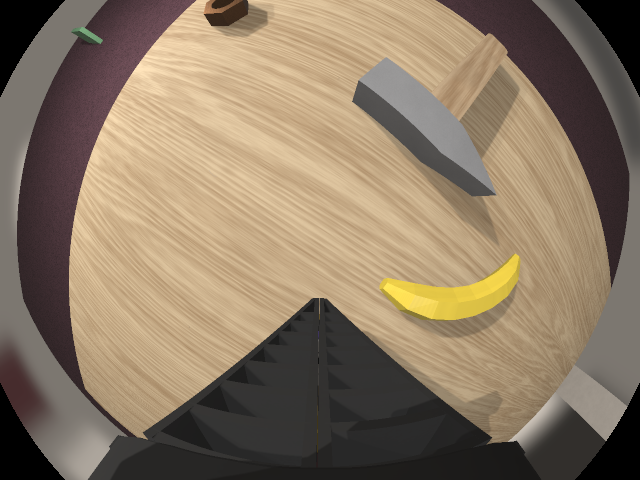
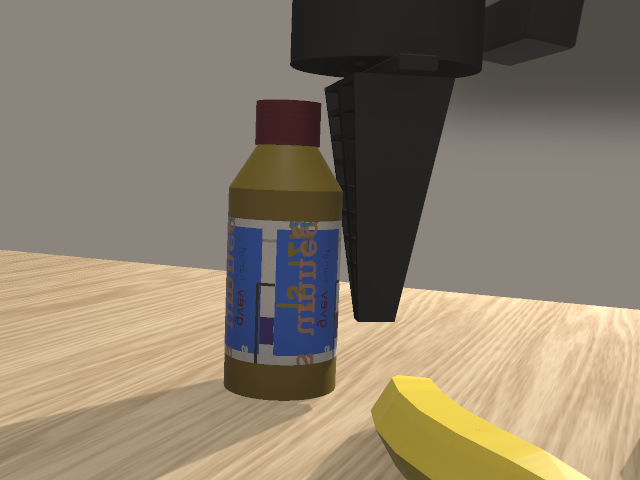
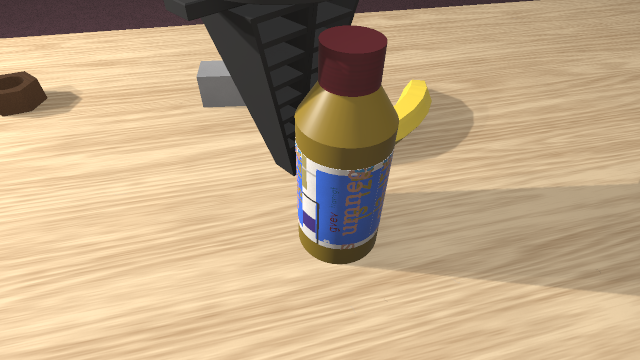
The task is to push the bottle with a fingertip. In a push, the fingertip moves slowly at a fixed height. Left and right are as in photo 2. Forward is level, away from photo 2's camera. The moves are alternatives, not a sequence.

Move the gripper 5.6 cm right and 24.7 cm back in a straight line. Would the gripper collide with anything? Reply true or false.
false

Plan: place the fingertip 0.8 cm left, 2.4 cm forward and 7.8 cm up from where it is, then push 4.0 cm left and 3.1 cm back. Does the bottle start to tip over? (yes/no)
yes
